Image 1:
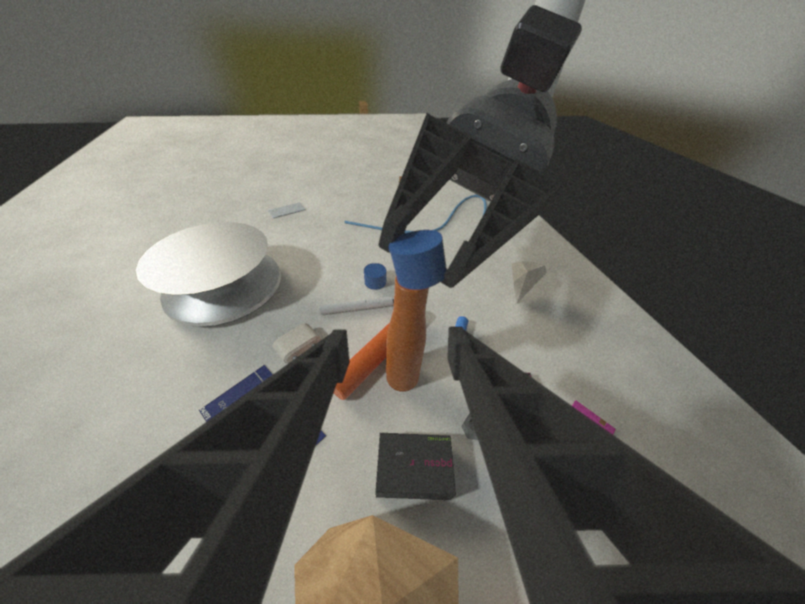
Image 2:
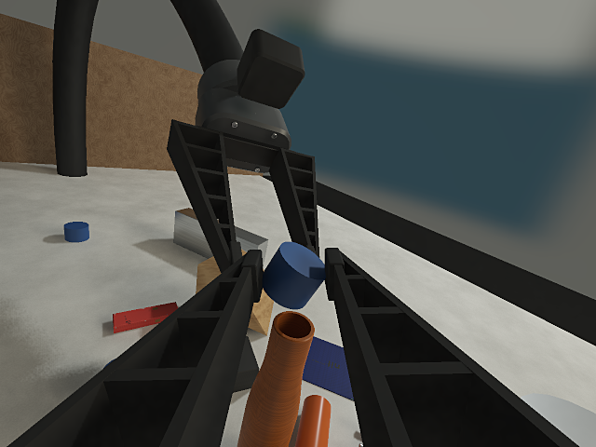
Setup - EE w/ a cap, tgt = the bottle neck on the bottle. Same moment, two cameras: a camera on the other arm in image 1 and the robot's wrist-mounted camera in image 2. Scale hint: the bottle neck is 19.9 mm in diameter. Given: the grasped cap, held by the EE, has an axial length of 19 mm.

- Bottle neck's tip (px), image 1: (412, 279)
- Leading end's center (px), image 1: (422, 275)
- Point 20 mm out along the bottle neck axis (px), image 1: (415, 250)
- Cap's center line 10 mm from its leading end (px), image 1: (418, 257)
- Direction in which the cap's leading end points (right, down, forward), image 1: [0.21, 0.79, 0.58]
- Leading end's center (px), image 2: (283, 288)
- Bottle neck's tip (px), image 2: (294, 324)
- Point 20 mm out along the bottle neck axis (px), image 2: (303, 289)
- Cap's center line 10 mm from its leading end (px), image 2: (294, 273)
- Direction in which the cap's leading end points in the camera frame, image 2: [-0.51, 0.79, 0.35]
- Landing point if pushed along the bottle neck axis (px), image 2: (278, 310)
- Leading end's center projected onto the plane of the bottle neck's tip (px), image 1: (419, 293)
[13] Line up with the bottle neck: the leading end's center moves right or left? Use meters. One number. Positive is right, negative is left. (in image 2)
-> 0.0087
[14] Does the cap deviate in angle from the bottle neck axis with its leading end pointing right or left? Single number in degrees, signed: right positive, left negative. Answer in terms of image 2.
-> -18
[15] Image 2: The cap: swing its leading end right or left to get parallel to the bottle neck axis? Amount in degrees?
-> Right, 18°
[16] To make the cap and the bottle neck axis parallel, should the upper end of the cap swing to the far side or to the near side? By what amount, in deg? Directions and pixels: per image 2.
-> Far side, 1°
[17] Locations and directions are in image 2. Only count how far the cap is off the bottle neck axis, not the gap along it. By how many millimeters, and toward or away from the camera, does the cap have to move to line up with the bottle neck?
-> 7.1 mm toward the camera.
